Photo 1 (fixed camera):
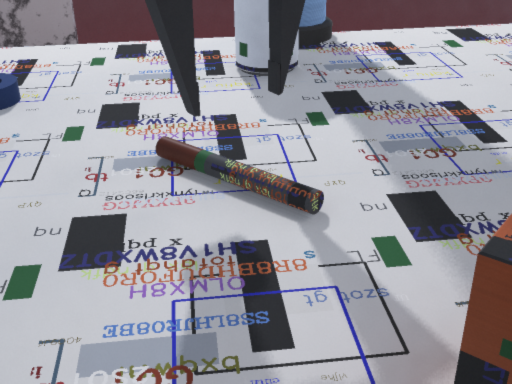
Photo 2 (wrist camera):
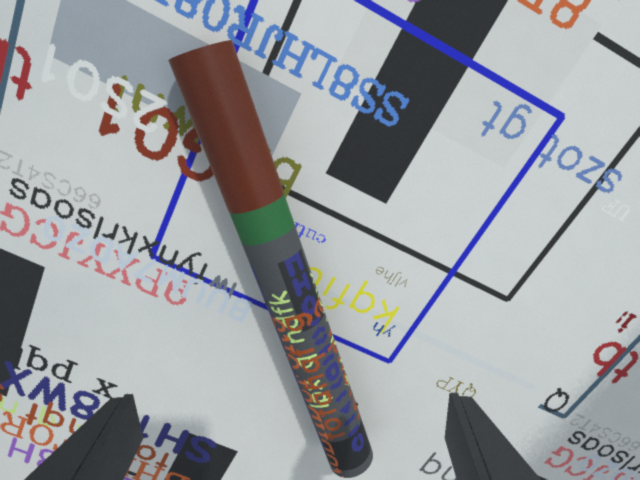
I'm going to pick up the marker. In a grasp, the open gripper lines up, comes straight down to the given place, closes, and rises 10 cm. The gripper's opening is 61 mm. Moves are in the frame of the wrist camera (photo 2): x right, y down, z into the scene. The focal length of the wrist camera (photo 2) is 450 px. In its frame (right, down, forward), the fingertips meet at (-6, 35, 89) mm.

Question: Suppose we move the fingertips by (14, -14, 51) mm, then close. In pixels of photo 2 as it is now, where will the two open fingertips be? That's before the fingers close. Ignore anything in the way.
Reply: (248, 306) and (444, 305)

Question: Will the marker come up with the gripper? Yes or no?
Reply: Yes

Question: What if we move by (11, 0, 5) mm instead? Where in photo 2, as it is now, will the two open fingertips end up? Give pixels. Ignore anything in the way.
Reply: (199, 406) and (490, 405)

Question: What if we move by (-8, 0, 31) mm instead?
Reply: (156, 370) and (383, 369)

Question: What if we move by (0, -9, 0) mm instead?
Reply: (139, 370) and (446, 368)

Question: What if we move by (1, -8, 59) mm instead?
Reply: (214, 322) and (399, 321)
